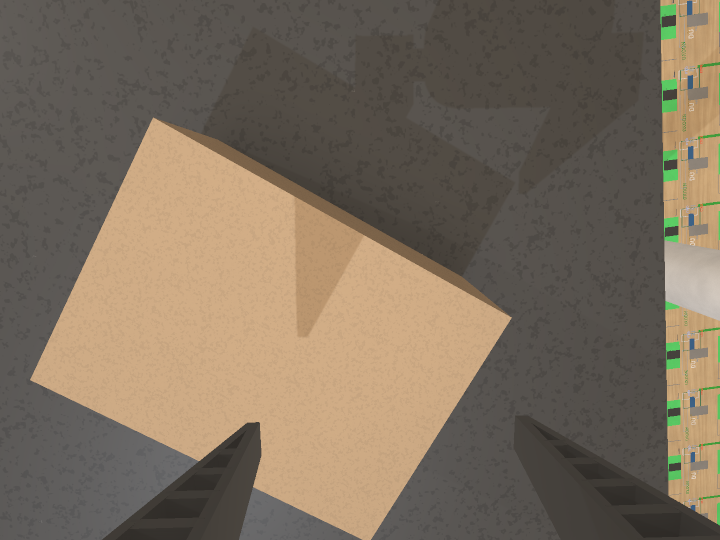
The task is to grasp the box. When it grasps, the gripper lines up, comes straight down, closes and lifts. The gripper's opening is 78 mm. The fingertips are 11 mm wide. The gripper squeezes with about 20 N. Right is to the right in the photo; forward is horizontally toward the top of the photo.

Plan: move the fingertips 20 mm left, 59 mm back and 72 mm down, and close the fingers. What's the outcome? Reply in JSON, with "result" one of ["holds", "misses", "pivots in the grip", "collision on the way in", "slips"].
{"result": "slips"}

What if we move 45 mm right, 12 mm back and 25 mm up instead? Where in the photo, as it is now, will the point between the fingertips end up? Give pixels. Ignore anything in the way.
(568, 525)

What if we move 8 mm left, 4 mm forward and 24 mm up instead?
(363, 469)

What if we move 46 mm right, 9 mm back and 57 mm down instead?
(483, 384)
